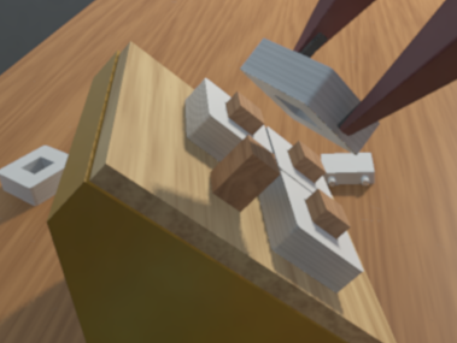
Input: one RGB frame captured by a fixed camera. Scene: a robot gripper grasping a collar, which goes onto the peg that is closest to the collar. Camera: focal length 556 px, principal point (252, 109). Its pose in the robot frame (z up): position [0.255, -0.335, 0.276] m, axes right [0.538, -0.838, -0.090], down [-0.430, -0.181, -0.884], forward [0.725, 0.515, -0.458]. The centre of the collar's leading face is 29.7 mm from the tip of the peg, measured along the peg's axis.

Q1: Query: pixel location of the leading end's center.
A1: (297, 112)

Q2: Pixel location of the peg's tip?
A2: (264, 154)

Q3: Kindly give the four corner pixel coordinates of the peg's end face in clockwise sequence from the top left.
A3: (247, 134), (274, 154), (280, 174), (252, 153)

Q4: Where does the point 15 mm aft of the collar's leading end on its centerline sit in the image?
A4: (315, 88)

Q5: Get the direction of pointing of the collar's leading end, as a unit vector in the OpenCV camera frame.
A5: [-0.60, 0.80, -0.08]

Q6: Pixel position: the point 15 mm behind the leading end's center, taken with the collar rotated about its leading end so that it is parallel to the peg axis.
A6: (319, 91)

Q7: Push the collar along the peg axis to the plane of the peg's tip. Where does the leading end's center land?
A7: (256, 152)

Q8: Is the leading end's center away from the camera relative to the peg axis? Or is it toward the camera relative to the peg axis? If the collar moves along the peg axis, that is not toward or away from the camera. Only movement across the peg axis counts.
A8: Toward

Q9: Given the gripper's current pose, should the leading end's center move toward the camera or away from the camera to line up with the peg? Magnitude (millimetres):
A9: Away, 8.0 mm

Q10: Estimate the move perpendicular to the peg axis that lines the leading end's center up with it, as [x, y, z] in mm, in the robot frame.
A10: [7.0, 0.3, -4.9]

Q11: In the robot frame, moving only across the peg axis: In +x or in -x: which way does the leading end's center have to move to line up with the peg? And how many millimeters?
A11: Unclear from this view: probably between 3.0 mm +x and 13.0 mm +x. I'd look again from closer, or from another side.

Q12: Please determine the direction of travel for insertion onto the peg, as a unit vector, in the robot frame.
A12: [-0.48, 0.57, -0.66]

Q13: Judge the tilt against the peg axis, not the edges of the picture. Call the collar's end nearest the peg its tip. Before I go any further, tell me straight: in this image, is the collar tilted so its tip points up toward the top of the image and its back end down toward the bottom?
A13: No

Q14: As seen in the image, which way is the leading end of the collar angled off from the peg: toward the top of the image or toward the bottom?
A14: bottom

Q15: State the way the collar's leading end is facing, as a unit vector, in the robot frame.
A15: [-0.72, 0.32, -0.61]

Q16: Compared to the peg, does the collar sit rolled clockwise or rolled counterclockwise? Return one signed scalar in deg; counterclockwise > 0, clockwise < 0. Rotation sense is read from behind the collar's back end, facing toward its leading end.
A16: 19

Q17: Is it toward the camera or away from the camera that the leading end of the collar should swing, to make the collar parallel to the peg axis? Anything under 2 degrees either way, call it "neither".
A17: Away
